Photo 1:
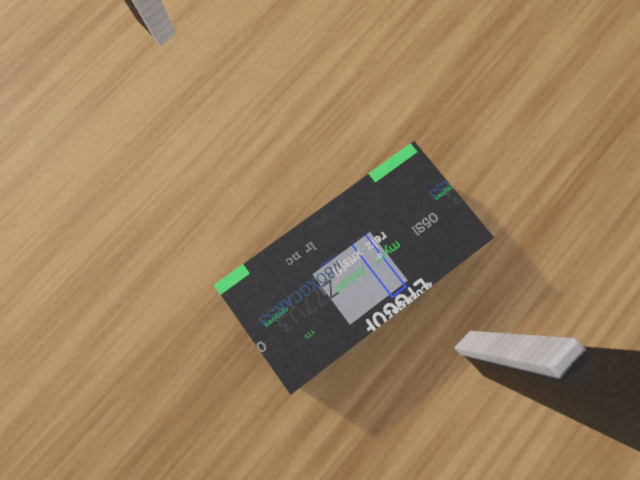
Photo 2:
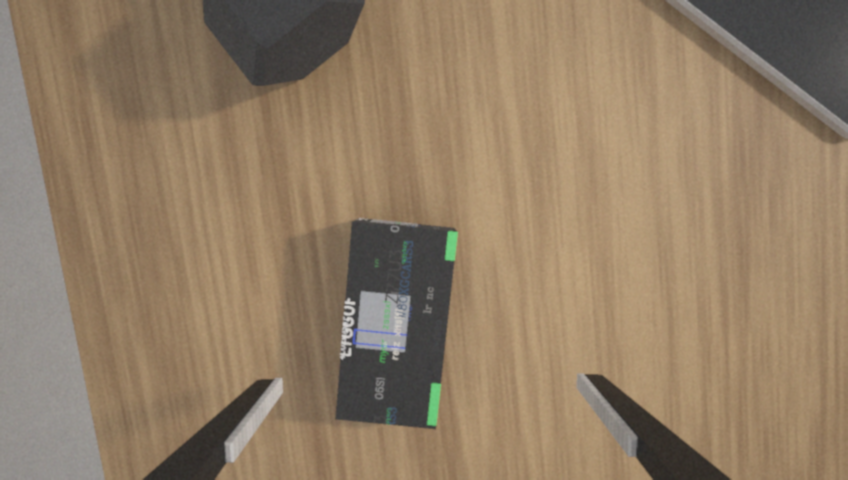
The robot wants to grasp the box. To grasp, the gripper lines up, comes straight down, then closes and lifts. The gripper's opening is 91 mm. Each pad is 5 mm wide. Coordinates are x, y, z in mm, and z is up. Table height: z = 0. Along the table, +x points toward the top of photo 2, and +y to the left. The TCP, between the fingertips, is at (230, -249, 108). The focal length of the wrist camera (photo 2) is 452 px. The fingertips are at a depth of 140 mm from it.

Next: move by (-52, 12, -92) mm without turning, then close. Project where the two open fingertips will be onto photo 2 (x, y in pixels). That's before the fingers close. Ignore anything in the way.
(318, 402) and (491, 400)

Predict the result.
It's held firmly, and lifts cleanly.

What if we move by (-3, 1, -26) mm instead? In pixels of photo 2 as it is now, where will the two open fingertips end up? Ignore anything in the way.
(302, 363) and (548, 359)

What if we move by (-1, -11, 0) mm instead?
(318, 388) and (611, 383)
